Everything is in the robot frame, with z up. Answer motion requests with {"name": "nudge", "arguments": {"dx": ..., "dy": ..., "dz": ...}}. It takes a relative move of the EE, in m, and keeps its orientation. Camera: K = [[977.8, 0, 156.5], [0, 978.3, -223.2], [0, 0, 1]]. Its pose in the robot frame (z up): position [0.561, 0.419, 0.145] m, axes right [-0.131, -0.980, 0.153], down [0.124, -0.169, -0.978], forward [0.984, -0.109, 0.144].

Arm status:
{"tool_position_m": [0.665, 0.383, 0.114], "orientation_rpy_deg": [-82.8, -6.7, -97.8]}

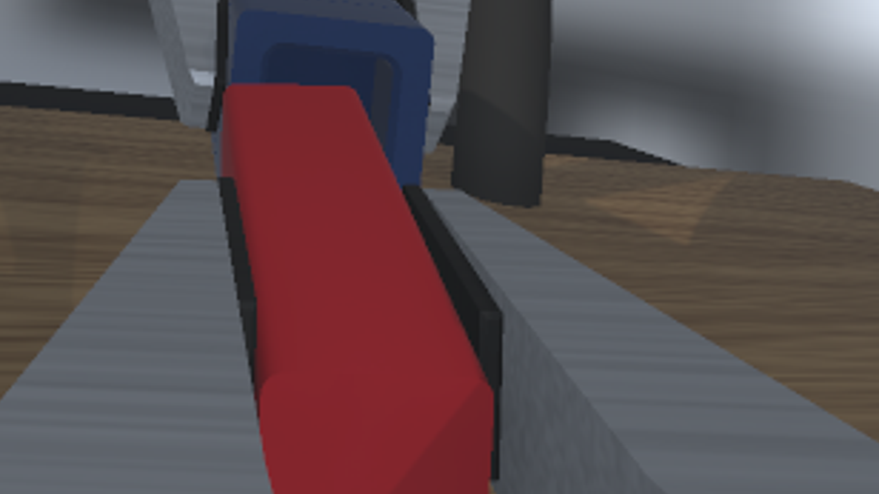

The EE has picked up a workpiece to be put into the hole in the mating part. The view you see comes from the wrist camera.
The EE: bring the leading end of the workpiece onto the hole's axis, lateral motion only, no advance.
{"name": "nudge", "arguments": {"dx": -0.001, "dy": -0.007, "dz": 0.001}}
